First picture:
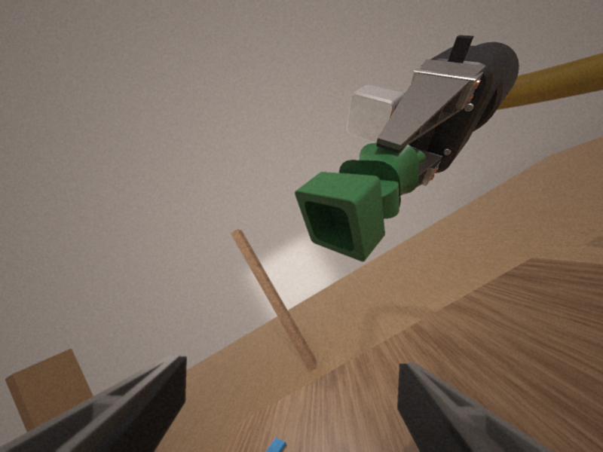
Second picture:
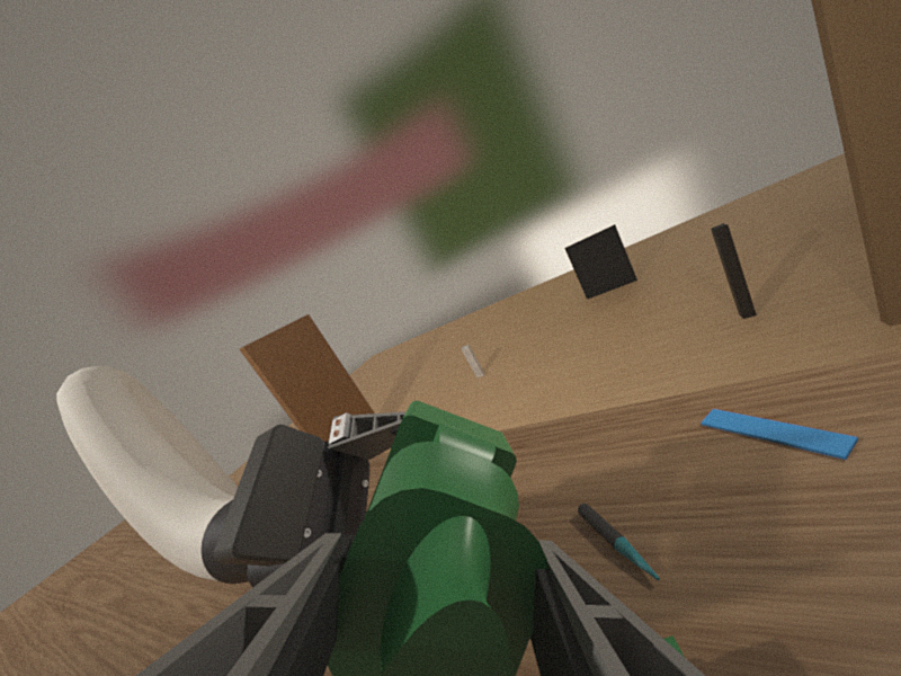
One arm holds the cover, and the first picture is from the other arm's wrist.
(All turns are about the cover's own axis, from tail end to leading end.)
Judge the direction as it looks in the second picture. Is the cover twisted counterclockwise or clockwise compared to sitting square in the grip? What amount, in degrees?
19° clockwise
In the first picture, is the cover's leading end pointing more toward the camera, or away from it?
toward
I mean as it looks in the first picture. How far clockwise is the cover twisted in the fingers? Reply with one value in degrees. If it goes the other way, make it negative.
-19
